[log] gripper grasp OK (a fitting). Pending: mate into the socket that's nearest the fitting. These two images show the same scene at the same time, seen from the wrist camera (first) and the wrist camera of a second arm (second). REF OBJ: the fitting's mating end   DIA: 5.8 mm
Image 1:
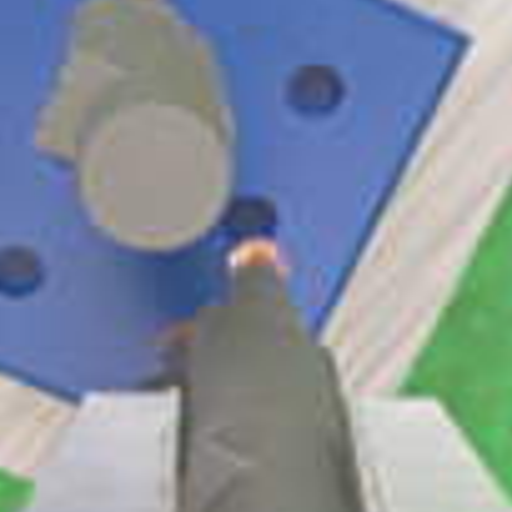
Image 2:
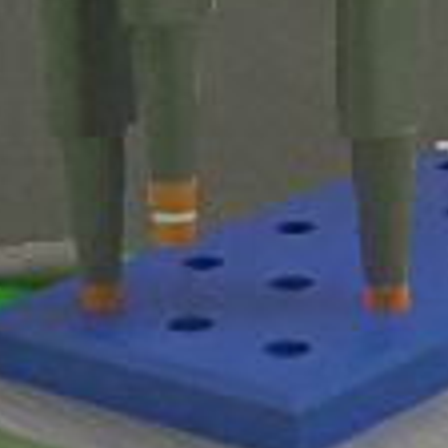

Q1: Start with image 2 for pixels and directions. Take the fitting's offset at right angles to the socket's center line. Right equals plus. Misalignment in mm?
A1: -2 mm
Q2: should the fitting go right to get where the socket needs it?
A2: yes
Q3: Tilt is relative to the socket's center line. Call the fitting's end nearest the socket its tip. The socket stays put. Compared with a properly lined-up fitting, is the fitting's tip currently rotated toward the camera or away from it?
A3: The tip is rotated 3° toward the camera.
